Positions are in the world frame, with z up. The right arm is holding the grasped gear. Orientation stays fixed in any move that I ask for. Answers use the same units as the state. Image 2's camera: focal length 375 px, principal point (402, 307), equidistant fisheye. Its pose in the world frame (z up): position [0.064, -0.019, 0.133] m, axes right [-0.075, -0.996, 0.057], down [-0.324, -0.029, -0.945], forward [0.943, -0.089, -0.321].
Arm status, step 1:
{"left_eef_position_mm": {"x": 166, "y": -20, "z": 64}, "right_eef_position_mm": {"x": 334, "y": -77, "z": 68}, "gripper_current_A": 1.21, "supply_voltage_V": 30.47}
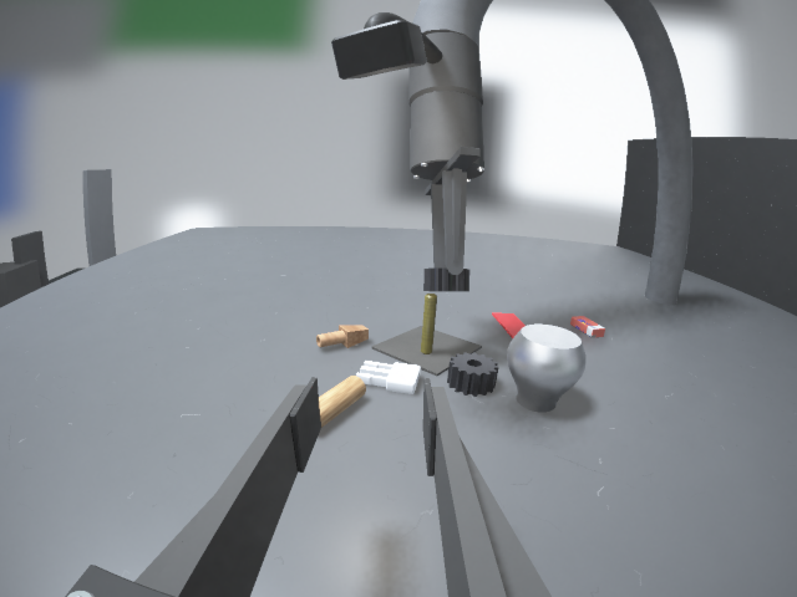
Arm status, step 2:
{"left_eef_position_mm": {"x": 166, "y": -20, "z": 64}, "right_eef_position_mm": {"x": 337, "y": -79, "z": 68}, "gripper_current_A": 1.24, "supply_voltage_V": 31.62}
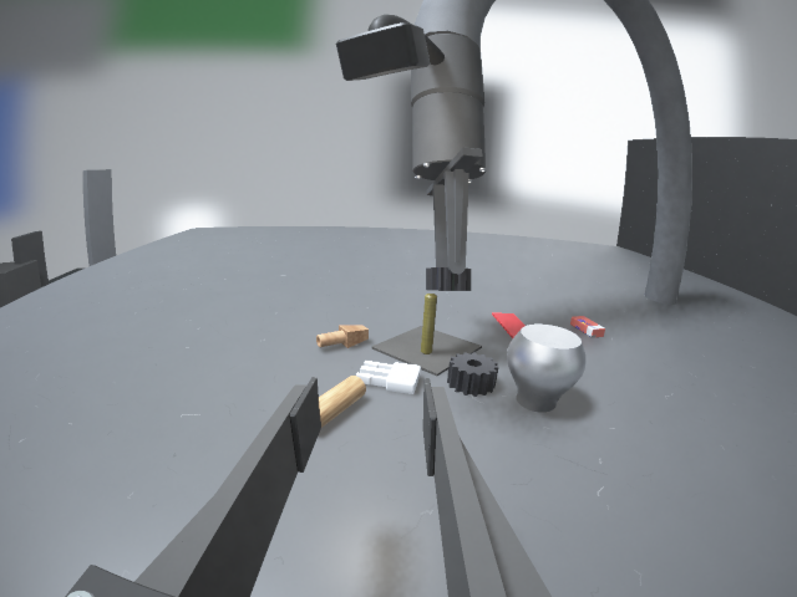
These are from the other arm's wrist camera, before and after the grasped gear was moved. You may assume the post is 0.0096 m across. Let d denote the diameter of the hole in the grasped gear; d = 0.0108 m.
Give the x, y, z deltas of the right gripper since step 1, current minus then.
{"x": 3, "y": -2, "z": 0}
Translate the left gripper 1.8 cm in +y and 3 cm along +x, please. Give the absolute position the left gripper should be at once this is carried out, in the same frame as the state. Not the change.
{"x": 196, "y": -2, "z": 64}
